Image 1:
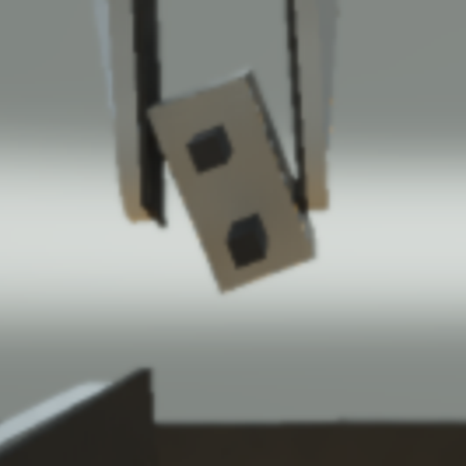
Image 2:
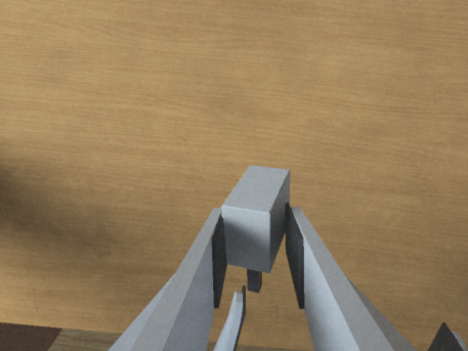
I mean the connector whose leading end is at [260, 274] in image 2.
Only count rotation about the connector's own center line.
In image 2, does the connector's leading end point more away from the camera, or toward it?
away

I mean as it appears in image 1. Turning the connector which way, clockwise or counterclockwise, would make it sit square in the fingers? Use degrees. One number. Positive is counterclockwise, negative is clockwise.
-17
